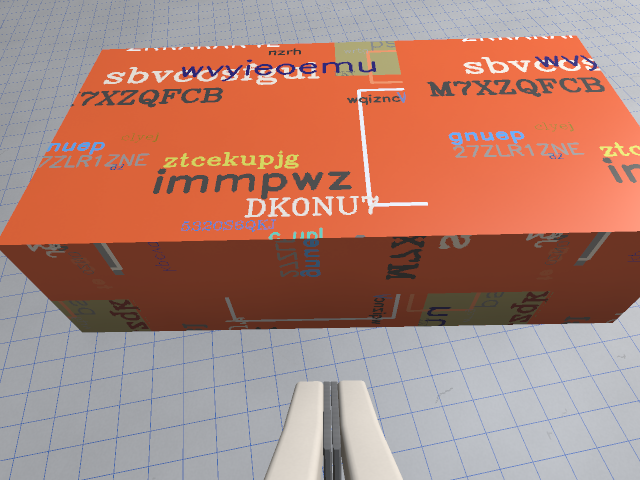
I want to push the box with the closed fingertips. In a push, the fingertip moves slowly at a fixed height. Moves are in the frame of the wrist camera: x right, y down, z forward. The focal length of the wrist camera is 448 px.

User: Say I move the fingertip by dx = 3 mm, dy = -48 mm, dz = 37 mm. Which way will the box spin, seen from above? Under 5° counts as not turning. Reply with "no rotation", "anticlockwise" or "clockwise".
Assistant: no rotation

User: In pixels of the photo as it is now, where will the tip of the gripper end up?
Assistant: (335, 250)

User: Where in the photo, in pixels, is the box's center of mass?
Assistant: (340, 177)
